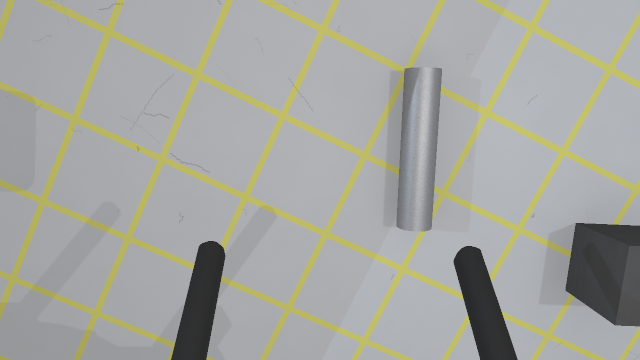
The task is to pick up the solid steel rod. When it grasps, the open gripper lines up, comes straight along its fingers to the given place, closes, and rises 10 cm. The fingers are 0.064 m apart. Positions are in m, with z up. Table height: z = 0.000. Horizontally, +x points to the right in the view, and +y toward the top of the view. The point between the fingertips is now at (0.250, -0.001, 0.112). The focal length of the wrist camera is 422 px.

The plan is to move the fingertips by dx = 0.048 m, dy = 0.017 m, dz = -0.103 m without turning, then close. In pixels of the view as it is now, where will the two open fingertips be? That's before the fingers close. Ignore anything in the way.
(357, 151) and (480, 155)

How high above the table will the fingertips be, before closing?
0.009 m

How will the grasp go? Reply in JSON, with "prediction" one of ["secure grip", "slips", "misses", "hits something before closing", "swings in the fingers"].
{"prediction": "secure grip"}

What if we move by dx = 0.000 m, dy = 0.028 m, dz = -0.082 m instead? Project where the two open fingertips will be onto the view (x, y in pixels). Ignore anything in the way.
(257, 131) and (396, 135)

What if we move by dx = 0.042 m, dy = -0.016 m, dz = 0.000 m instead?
(375, 302) and (594, 305)

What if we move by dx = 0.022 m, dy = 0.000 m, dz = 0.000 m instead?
(306, 248) and (532, 252)

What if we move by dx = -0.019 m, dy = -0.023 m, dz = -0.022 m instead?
(185, 293) and (374, 295)
